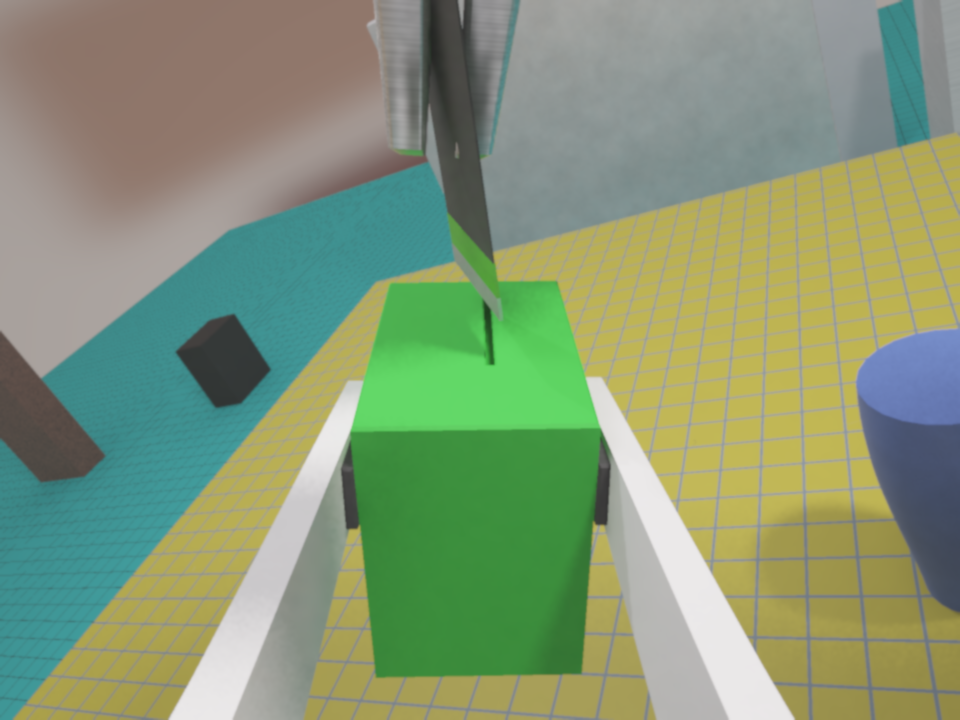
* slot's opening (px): (488, 325)
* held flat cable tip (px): (476, 287)
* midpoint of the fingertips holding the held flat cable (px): (440, 154)
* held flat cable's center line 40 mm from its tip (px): (440, 49)
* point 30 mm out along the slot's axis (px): (487, 160)
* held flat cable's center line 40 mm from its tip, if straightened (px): (473, 46)
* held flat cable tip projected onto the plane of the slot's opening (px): (477, 326)
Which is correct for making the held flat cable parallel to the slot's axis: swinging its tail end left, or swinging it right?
right
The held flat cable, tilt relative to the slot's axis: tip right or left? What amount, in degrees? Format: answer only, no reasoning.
right, 7.4°
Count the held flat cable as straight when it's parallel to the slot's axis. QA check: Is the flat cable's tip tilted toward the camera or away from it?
The tip is tilted 2.4° away from the camera.
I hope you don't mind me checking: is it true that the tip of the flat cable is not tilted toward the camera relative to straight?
Yes
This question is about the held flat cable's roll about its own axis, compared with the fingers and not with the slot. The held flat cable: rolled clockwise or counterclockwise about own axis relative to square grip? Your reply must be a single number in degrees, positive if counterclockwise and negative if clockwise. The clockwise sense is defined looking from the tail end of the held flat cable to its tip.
15.5
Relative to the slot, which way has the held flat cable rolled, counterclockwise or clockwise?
counterclockwise
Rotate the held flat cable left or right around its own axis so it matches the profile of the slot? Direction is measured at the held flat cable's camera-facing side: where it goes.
left
